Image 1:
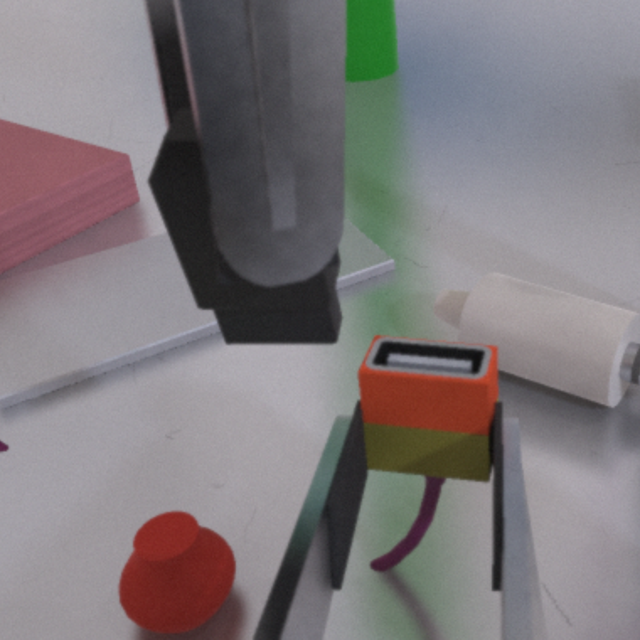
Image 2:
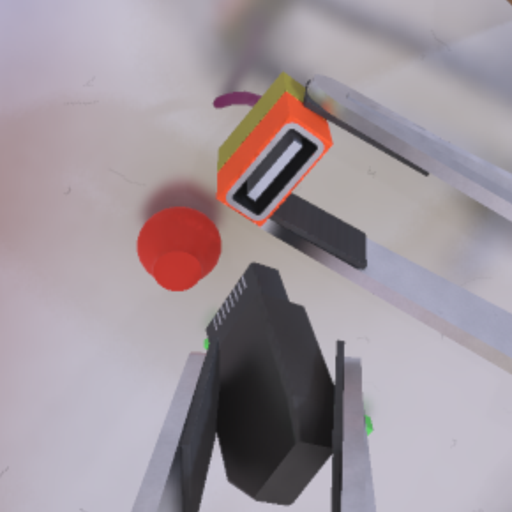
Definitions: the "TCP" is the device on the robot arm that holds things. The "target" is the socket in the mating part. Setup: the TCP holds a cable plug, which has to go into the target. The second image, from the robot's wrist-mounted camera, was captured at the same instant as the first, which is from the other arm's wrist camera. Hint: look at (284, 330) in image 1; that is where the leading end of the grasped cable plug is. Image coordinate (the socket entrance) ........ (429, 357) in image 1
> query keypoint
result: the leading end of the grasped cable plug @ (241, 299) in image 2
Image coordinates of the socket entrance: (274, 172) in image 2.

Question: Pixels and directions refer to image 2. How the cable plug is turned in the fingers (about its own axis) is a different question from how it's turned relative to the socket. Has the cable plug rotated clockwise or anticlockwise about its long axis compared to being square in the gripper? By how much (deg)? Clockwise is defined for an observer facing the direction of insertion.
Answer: Clockwise, 33 degrees
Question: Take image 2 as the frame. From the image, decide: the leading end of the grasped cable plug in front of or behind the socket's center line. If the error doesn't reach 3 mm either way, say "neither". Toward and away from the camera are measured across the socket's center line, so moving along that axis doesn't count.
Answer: Behind
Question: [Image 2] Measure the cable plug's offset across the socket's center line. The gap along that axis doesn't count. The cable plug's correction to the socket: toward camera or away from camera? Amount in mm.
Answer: Toward camera, 23 mm.
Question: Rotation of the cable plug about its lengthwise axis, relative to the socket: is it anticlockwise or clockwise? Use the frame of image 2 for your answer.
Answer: Anticlockwise
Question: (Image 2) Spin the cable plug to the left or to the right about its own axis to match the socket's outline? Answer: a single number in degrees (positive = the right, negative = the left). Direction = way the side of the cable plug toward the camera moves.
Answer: 8
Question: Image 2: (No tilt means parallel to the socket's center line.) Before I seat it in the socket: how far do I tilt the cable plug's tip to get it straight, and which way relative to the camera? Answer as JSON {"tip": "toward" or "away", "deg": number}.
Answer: {"tip": "away", "deg": 8}
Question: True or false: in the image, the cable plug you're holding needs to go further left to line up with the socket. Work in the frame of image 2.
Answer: False
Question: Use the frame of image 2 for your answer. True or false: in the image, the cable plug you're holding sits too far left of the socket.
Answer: True
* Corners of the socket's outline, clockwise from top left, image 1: (381, 340), (485, 350), (479, 375), (370, 365)
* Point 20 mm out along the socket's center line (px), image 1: (423, 262)
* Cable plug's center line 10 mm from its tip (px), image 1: (272, 289)
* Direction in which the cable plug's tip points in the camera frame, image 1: [0.02, 0.73, 0.68]
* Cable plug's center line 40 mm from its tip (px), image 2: (290, 463)
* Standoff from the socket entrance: 10 mm
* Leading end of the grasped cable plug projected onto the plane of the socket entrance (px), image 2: (241, 272)
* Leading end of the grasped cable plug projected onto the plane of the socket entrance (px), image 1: (292, 376)
